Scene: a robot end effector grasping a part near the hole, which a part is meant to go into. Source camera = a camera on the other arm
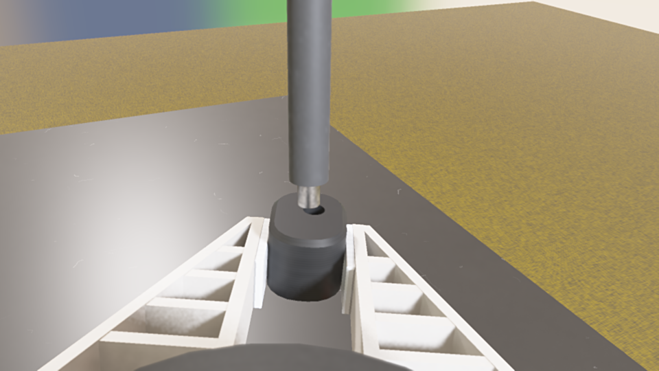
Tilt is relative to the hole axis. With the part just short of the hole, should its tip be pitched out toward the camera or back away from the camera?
Back away from the camera
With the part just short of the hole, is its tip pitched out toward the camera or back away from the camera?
Out toward the camera
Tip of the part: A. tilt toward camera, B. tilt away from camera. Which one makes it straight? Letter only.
B
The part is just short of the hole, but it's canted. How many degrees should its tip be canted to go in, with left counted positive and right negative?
+4°
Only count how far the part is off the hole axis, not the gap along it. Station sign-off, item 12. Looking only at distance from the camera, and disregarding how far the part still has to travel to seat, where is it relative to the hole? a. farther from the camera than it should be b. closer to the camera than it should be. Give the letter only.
b
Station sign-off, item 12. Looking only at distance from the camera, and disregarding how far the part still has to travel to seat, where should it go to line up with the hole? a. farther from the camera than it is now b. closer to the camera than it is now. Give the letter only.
a
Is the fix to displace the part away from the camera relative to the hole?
Yes
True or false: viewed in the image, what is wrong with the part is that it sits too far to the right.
False
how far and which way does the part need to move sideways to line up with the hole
1.3 mm right
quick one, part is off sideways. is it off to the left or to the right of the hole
to the left
